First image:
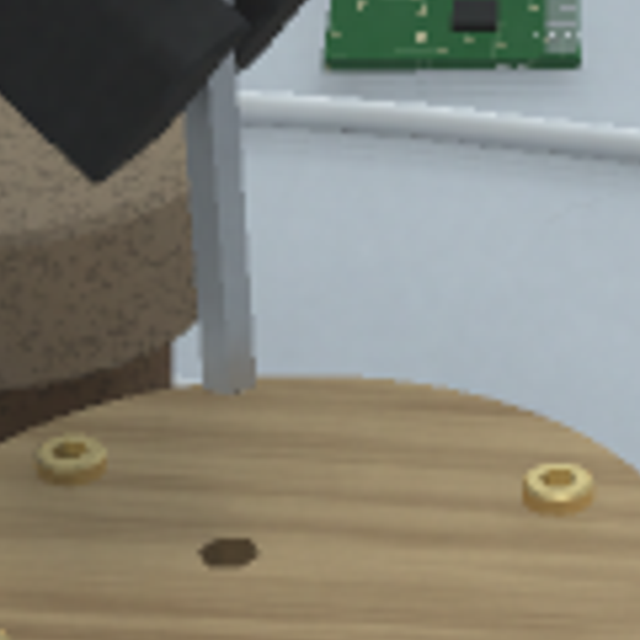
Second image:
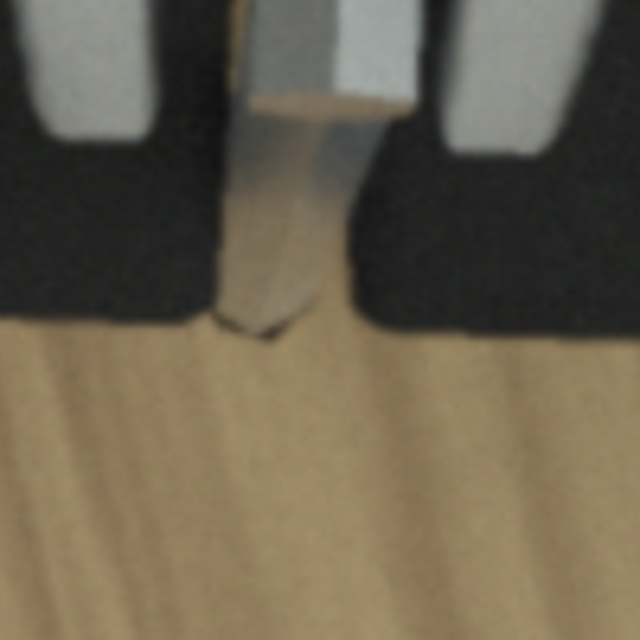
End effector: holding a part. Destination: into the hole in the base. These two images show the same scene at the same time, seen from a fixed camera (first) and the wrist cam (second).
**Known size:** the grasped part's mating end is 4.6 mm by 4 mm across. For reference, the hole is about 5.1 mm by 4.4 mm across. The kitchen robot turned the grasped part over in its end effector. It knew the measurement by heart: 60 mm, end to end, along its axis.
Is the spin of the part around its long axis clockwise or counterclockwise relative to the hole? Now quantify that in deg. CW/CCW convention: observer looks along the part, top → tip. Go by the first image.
16.0° clockwise

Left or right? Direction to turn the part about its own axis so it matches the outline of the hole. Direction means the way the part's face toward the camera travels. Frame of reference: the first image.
Right

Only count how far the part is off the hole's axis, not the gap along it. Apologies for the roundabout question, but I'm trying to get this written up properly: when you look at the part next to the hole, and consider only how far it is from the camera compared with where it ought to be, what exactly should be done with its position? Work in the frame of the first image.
Move it farther from the camera
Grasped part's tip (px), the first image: (229, 383)
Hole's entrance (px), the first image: (229, 552)
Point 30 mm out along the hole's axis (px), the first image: (204, 209)
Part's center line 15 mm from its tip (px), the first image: (217, 205)
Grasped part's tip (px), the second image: (256, 276)
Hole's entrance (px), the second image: (258, 284)
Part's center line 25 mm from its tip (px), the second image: (282, 189)
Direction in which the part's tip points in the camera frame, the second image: [0.01, -0.02, 1.00]
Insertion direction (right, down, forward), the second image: [0.01, -0.02, 1.00]
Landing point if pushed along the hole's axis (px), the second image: (244, 318)
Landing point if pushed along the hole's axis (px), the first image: (241, 560)

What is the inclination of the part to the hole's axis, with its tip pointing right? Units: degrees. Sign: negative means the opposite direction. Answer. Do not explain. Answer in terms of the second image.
0.0
